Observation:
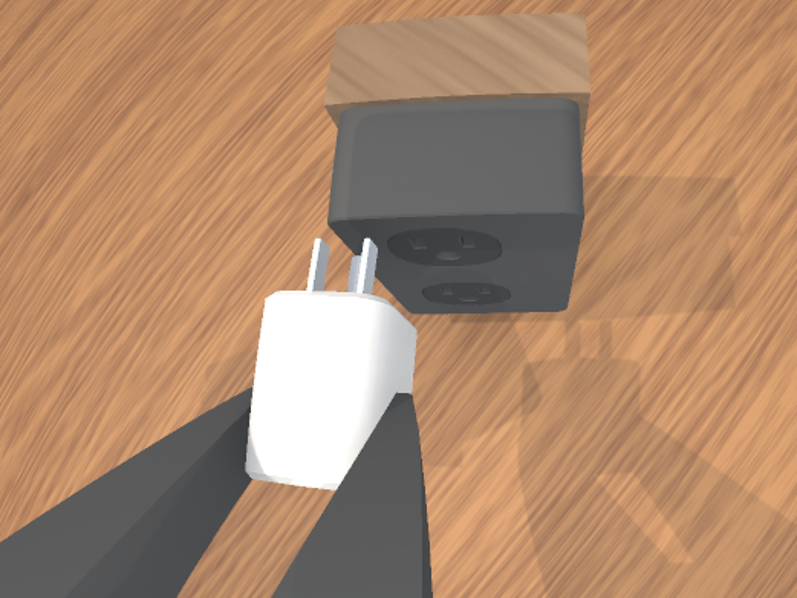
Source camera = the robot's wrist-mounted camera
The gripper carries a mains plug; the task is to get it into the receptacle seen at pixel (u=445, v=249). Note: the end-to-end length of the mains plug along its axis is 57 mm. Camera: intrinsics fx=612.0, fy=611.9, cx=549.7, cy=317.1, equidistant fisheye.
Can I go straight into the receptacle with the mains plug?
Not yet. Tilt the mains plug's rear end 4 deg right, pivoting on its tip. Twist it 3 deg clockwise, as seen from its rear end. Move the mains plug 23.5 mm right and 7.3 mm away from the camera. Then push it straight in.
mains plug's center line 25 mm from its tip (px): [340, 348]
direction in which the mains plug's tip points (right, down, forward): [0.05, -0.97, 0.25]
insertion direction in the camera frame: [-0.02, -0.98, 0.21]
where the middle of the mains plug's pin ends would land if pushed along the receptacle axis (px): [354, 236]
